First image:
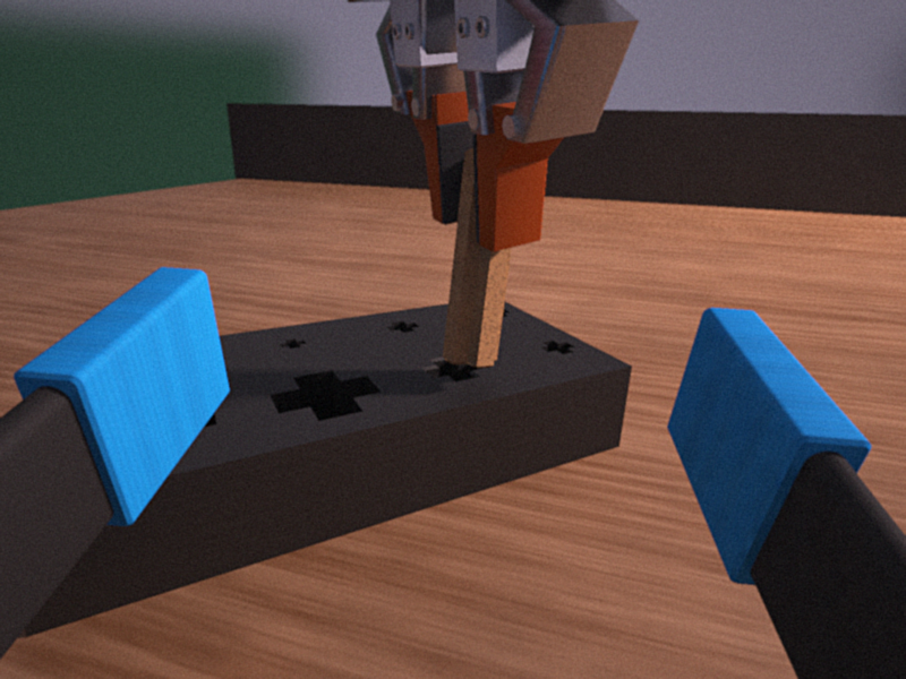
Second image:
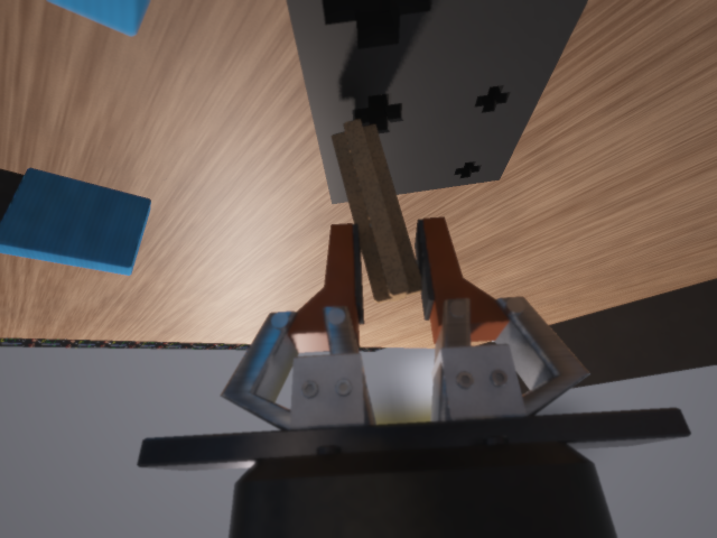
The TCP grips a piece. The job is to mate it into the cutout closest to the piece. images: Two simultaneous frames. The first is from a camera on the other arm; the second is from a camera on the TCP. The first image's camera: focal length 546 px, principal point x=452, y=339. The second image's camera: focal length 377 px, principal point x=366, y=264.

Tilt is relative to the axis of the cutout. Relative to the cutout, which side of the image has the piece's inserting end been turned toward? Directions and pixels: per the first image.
Left
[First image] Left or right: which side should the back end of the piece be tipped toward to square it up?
Left
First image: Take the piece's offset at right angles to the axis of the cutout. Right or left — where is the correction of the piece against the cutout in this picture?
Left
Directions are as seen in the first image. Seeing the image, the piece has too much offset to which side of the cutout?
The right
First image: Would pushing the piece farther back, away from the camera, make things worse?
No
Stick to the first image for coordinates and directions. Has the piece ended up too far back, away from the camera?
No
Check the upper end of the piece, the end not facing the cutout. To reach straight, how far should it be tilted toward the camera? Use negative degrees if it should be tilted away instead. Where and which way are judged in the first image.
10°
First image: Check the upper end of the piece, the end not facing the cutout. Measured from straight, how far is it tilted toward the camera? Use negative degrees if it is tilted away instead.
-10°
